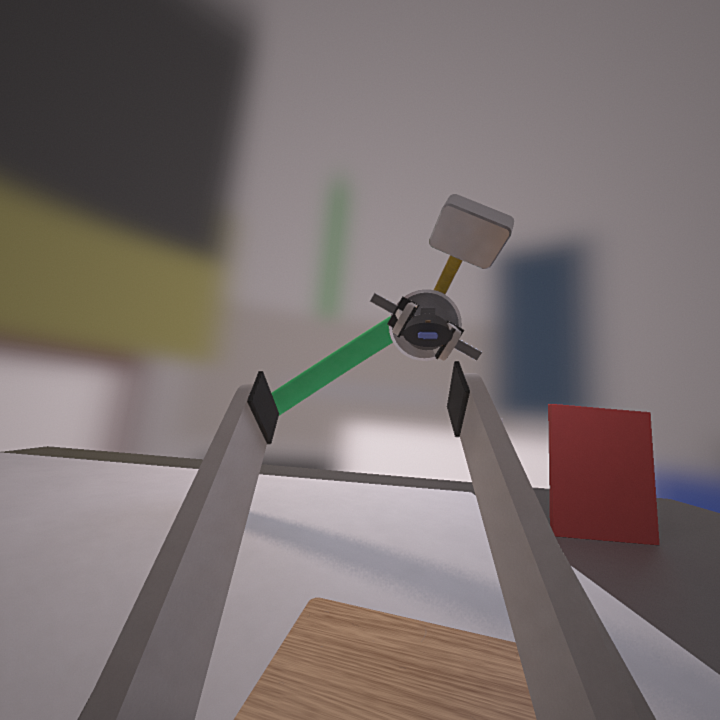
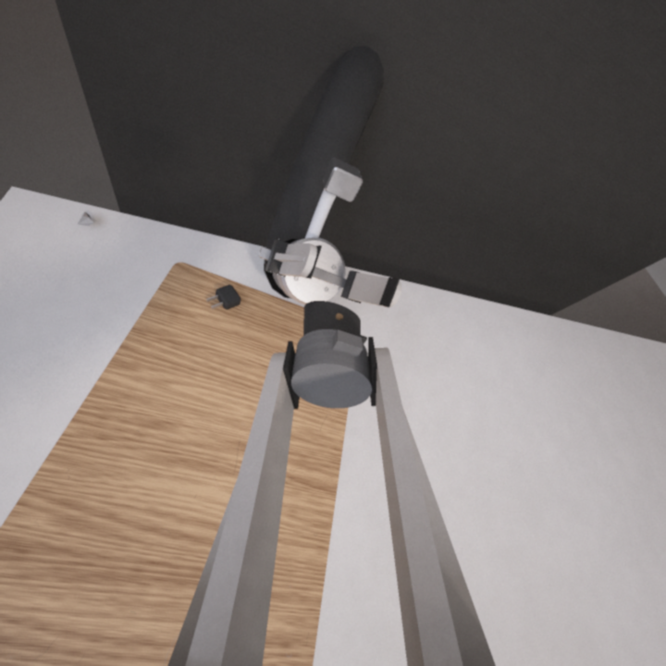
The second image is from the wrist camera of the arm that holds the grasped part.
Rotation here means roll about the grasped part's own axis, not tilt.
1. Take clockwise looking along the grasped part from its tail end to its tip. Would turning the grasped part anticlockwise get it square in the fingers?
Yes
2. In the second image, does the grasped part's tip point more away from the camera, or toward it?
Away
